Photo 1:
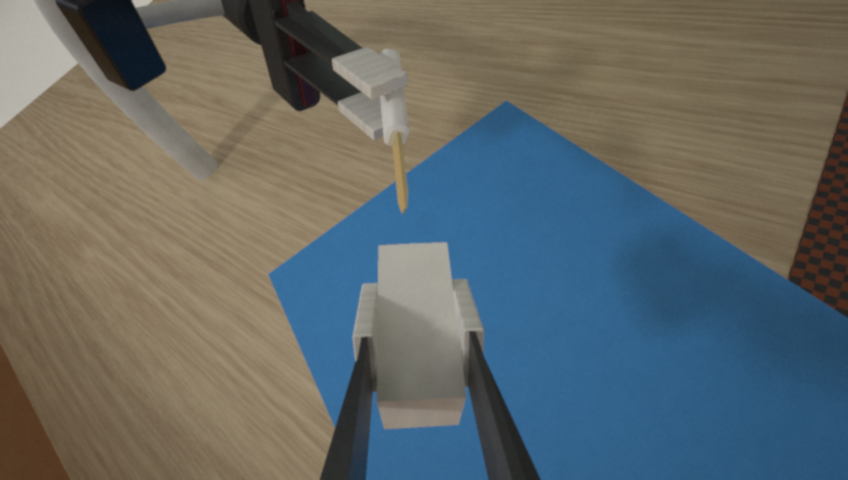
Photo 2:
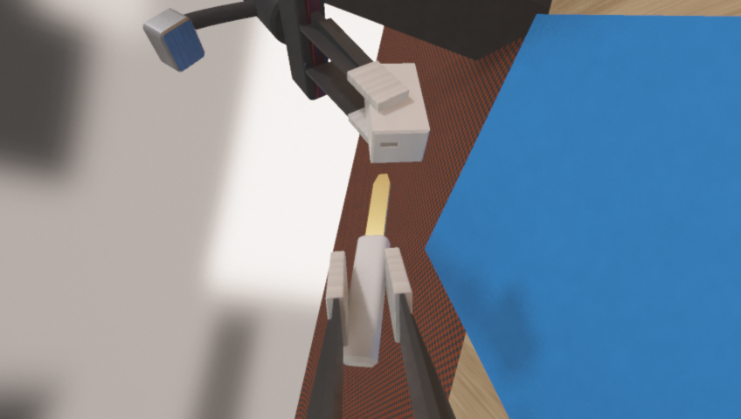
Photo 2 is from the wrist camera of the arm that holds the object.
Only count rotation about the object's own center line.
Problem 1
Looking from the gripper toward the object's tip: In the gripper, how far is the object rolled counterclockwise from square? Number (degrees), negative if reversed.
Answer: 14.9

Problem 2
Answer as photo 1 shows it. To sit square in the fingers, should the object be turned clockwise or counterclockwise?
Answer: Counterclockwise

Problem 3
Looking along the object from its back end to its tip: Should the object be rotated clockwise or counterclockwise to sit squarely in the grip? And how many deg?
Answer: Clockwise, 14.9°
